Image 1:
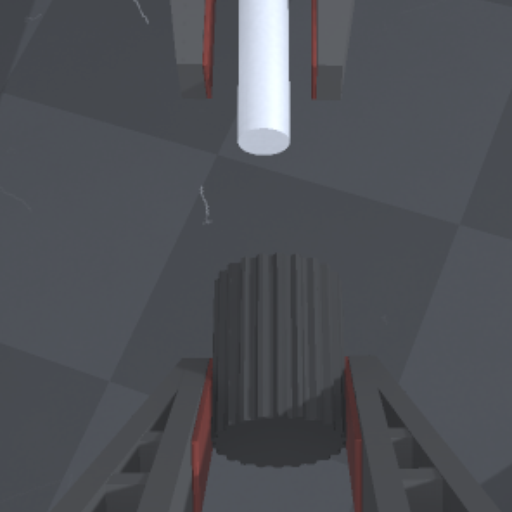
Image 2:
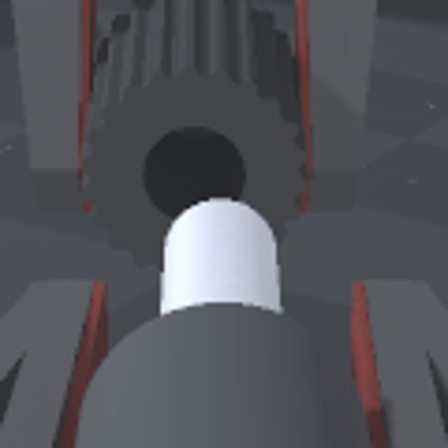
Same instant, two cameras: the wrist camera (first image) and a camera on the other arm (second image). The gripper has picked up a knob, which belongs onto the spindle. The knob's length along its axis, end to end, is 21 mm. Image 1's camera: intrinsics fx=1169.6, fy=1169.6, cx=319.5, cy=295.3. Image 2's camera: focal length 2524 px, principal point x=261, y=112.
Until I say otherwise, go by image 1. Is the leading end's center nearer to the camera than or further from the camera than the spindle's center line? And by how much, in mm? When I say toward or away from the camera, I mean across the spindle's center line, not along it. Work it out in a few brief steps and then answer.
Image 1: leading end at x=278, y=285, spindle at x=263, y=141
Image 2: leading end at x=194, y=175, spindle at x=220, y=253
Let g be the gap along the axis, d the offset away from image 1's camera, and s the offset to the right in image 1
s ≈ 1.7 mm
In image 1 it looks 17.3 mm out along the axis: 0.86 g + 0.51 d = 17.3
In image 2 it looks 5.3 mm out along the axis: 0.28 g - 0.96 d - 0.01 s = 5.3
Solving: g = 20.0 mm, d = 0.3 mm
=> further, 0.3 mm
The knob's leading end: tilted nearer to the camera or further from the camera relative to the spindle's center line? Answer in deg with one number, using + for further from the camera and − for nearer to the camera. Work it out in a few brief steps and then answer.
If it were straight, the knob would be seen about 66° from end-on
It's seen about 60° from end-on
Its rear end leans 66 - 60 = 6° nearer to the camera, so its leading end points further from the camera
=> 6
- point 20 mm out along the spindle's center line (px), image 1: x=264, y=284
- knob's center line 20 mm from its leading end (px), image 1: x=279, y=438
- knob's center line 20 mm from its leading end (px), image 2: x=195, y=81
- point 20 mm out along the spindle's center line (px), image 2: x=219, y=171
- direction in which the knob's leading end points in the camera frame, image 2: [0.02, 0.33, -0.94]
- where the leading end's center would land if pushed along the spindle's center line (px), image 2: x=192, y=258
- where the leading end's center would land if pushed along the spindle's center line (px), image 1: x=277, y=142
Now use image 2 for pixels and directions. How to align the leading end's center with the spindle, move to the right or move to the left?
right
